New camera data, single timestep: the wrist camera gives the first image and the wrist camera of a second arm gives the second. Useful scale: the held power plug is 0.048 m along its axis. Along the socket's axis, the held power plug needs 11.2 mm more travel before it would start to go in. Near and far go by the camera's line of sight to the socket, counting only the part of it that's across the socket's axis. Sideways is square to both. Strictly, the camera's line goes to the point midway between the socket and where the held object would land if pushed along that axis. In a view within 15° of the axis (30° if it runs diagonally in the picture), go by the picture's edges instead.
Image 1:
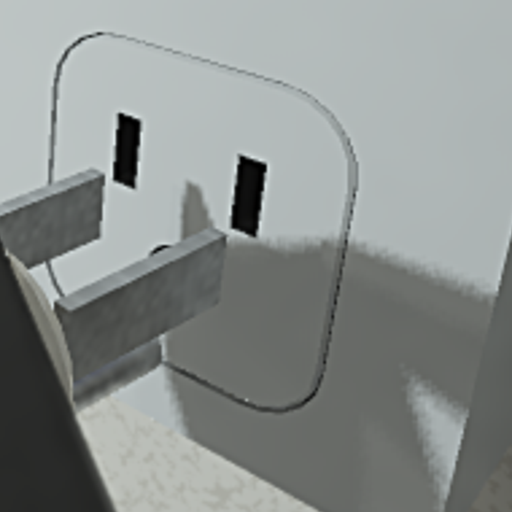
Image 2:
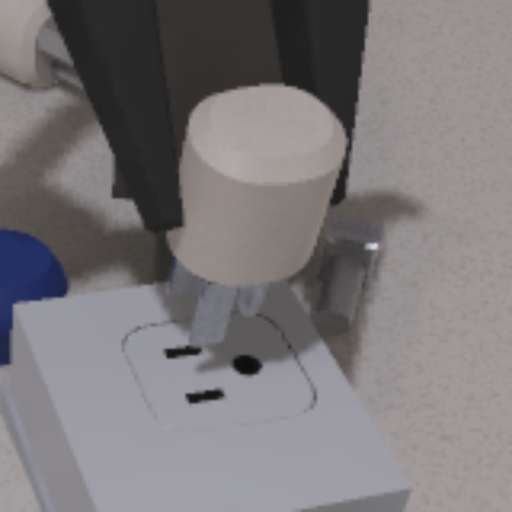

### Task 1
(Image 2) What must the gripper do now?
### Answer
Tilt the held power plug's rear end 3 deg left and 8 deg to the far side, pivoting on its tip. Shift the held power plug 2 mm right and 3 mm to the near side. Then guide it straight in.
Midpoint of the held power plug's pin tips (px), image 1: [150, 283]
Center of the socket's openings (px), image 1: [179, 220]
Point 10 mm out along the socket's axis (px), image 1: [119, 262]
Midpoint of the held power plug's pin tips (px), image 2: [218, 313]
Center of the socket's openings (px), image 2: [218, 369]
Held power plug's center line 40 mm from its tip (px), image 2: [261, 156]
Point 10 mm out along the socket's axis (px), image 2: [226, 331]
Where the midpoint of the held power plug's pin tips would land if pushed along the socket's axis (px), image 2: [210, 356]
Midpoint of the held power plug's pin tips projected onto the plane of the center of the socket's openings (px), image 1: [216, 234]
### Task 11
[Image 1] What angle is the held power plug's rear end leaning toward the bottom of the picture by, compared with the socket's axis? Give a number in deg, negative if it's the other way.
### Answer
-7
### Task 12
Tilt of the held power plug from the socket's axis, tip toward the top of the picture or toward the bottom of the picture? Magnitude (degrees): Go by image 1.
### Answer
Down, 7 deg
